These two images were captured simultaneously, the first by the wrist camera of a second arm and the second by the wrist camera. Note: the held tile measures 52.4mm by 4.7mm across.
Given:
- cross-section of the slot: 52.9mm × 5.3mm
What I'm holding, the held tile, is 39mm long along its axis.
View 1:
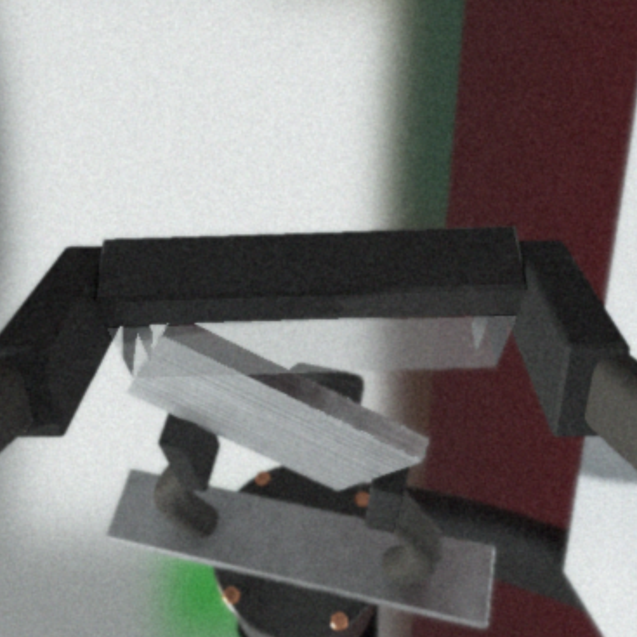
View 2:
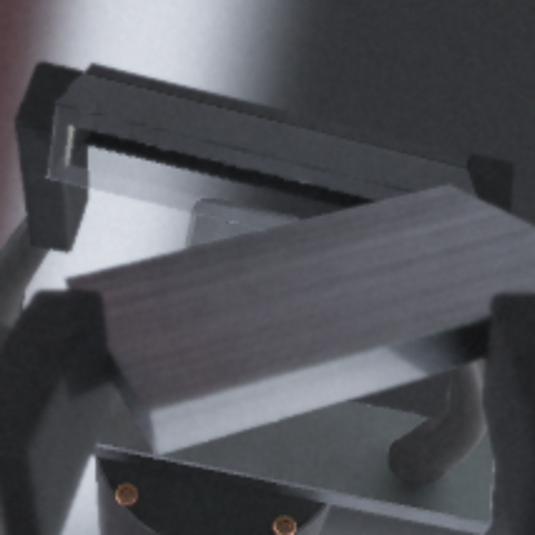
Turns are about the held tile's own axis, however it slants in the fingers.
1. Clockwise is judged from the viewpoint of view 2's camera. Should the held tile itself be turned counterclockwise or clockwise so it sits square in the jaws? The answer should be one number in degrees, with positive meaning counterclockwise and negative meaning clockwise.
-6.3

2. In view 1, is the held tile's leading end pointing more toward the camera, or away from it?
Toward
